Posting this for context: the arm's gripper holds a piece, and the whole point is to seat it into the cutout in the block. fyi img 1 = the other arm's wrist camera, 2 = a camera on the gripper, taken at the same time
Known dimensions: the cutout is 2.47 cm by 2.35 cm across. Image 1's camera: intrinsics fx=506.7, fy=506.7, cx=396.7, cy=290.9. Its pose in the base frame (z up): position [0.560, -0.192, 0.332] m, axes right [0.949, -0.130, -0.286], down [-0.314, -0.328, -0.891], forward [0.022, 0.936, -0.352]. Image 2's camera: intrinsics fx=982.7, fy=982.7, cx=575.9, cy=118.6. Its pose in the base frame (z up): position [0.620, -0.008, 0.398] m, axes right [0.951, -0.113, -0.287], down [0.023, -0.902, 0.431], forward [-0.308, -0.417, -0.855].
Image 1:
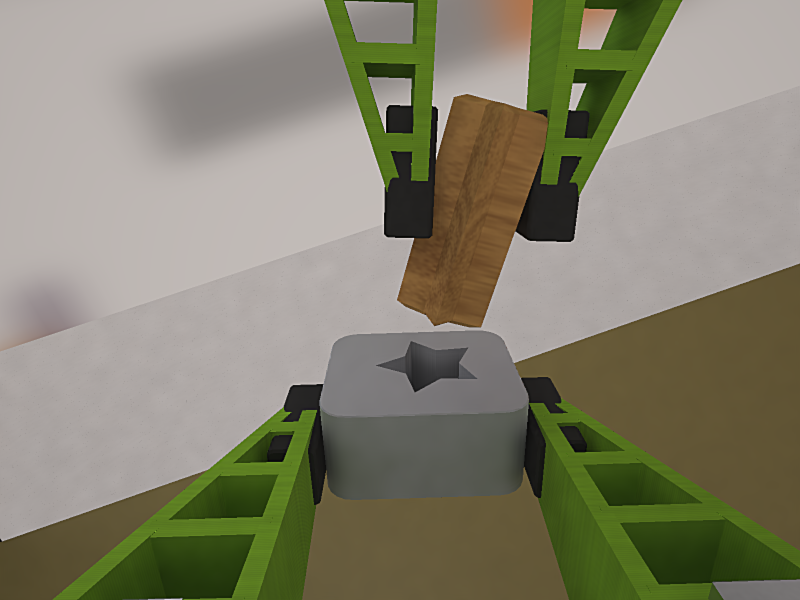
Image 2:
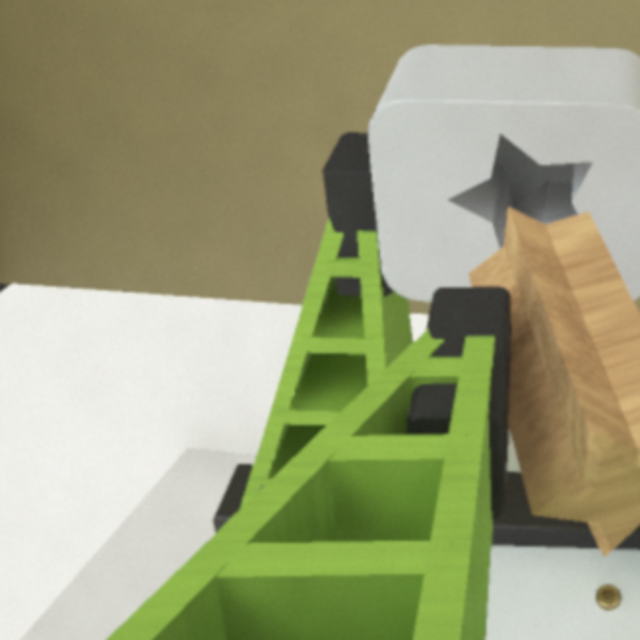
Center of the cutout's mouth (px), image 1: (429, 363)
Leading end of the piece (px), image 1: (438, 313)
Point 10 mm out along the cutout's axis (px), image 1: (429, 326)
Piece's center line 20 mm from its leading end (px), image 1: (464, 231)
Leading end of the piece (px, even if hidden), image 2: (535, 253)
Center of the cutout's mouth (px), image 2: (527, 201)
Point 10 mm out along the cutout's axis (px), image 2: (522, 236)
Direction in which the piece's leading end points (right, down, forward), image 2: [-0.25, -0.45, 0.86]
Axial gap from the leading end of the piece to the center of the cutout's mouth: 13 mm
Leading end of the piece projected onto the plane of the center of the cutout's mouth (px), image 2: (541, 204)
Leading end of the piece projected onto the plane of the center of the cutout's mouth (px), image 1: (438, 364)
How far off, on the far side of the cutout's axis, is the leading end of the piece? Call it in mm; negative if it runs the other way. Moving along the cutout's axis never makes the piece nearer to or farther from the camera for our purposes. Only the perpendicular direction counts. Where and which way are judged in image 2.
0
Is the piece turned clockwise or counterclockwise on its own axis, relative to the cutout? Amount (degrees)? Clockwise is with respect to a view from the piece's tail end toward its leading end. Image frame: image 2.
5.6° counterclockwise
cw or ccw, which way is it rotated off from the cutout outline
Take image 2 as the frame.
ccw
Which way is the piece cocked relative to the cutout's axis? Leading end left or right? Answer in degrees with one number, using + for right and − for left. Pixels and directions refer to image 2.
-16.2
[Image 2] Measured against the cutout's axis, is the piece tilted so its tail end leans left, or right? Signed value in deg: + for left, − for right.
-16.2
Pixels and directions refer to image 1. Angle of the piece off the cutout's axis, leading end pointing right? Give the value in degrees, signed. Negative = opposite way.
-16.2
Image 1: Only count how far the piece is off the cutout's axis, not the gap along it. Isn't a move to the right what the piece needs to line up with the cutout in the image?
No
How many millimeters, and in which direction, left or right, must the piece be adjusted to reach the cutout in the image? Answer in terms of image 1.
2 mm, left
